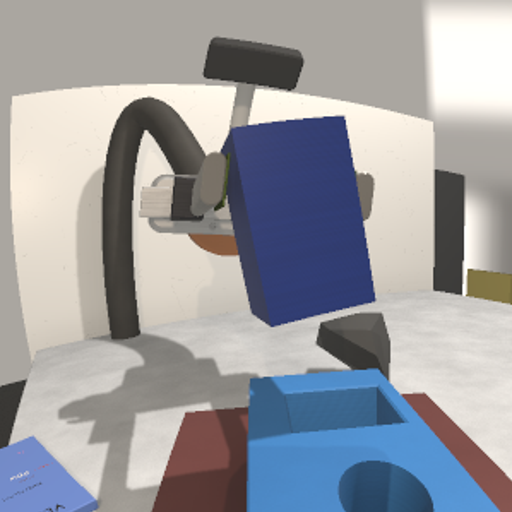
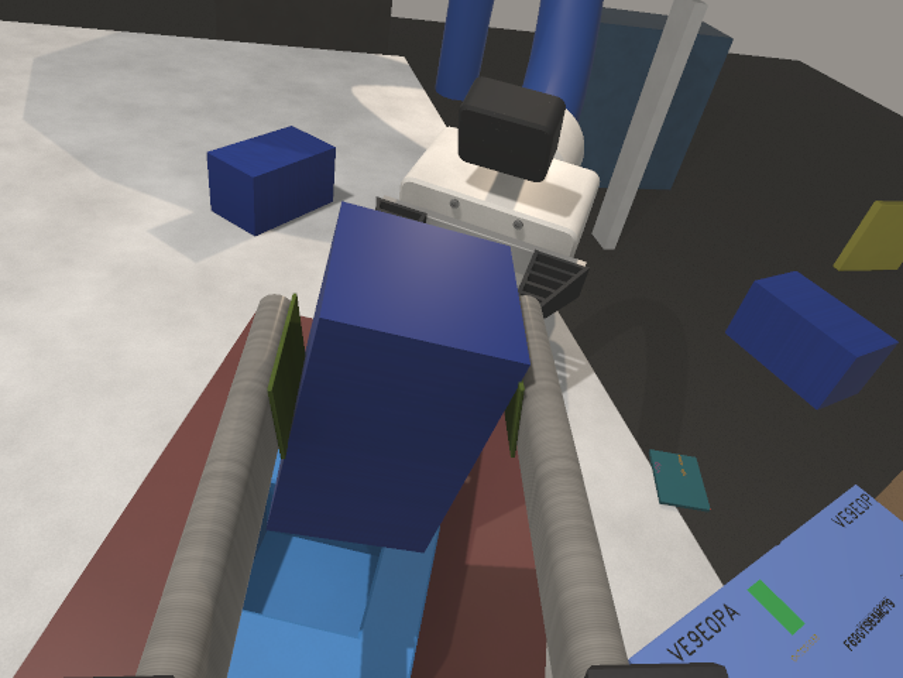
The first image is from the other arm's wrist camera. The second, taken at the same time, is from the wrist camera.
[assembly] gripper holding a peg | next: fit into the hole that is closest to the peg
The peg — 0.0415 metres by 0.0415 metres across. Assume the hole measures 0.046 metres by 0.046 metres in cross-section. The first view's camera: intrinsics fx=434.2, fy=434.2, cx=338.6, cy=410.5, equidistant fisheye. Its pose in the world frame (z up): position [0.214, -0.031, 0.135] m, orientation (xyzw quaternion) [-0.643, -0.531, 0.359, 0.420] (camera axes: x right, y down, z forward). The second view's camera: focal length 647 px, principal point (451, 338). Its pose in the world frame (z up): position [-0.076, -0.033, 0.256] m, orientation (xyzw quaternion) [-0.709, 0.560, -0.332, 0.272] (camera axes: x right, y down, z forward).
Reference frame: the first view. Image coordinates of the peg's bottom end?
(308, 307)

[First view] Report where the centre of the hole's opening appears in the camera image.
(340, 405)

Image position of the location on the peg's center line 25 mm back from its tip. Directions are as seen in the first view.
(297, 247)

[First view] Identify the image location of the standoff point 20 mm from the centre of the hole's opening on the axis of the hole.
(339, 362)

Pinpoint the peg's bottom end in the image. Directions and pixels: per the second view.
(353, 475)

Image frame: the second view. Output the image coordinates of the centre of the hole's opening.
(307, 550)

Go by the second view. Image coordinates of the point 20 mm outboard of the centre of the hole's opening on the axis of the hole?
(309, 515)

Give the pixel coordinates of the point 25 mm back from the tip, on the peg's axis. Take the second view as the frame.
(375, 419)

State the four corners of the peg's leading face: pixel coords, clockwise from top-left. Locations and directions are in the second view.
(291, 407), (424, 432), (424, 553), (265, 530)

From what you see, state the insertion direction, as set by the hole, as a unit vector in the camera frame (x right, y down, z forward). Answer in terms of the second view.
[-0.17, 0.76, 0.63]

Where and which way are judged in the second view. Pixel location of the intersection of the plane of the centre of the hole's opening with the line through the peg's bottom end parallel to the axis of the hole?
(344, 560)

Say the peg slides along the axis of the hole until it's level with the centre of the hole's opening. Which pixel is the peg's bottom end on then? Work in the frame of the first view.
(312, 407)

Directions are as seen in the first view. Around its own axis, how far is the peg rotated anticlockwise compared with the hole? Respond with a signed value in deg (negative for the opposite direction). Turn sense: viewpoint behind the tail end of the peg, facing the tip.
11

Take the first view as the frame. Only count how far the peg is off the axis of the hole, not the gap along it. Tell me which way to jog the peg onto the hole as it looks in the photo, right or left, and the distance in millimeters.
Right, 12.4 millimeters

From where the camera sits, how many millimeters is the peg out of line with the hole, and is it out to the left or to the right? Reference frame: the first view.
12.4 mm, to the left

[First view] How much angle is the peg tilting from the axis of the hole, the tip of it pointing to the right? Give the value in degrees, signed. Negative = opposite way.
9

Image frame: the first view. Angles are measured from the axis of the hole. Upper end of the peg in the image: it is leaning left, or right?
left

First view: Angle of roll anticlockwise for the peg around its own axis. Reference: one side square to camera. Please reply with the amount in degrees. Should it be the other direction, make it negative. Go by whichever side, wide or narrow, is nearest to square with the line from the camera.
16

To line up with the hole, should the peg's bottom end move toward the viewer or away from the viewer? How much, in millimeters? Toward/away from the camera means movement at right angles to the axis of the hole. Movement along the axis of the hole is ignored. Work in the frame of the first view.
1.3 mm away

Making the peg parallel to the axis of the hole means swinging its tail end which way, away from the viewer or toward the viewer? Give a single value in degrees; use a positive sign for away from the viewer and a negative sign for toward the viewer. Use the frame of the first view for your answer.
1
